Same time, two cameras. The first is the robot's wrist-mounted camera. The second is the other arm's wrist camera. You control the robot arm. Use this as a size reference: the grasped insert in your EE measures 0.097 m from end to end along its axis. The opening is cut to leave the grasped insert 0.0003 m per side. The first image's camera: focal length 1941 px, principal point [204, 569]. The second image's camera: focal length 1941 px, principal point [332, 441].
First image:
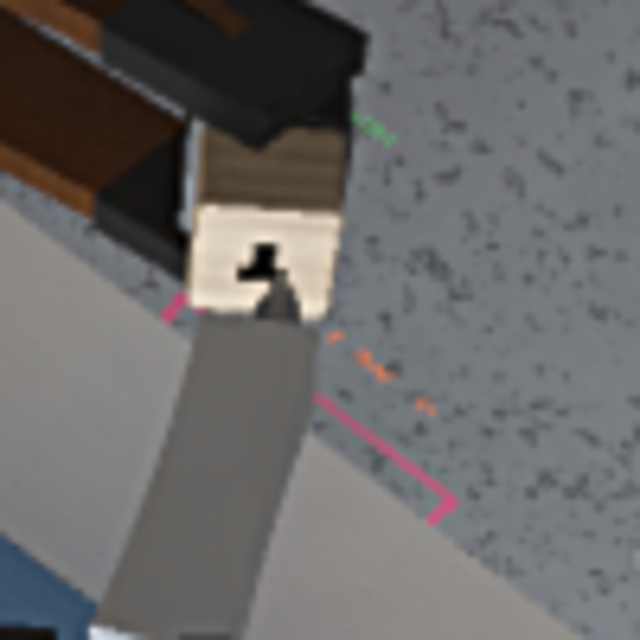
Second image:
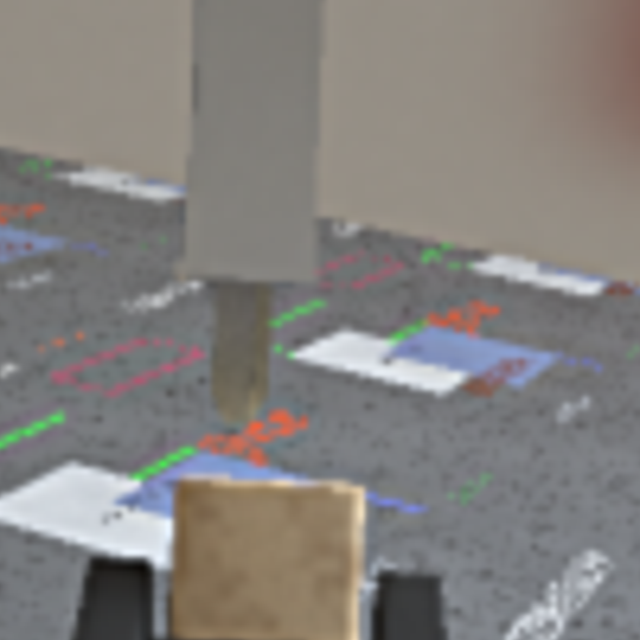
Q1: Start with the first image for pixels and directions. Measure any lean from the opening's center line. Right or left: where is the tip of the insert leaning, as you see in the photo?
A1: right

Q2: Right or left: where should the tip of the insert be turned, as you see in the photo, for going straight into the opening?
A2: left

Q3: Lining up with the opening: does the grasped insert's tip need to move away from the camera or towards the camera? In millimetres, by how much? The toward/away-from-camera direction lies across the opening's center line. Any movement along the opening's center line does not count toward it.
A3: 3 mm away

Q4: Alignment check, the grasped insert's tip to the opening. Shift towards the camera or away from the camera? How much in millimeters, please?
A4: 3 mm away

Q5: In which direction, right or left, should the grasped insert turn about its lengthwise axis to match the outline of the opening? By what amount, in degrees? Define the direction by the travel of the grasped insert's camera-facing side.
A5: Unclear from this view: somewhere between 7 degrees left and 28 degrees right. I'd look again from closer, or from another side.
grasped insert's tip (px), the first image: [284, 281]
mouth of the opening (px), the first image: [263, 262]
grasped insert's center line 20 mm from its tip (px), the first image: [242, 412]
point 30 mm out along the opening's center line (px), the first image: [259, 467]
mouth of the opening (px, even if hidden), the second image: [269, 492]
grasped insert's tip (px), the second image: [236, 424]
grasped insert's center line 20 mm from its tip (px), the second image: [248, 196]
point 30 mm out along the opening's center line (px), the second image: [287, 159]
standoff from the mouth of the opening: 6 mm
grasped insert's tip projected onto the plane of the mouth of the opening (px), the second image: [232, 493]
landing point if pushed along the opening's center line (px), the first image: [284, 241]
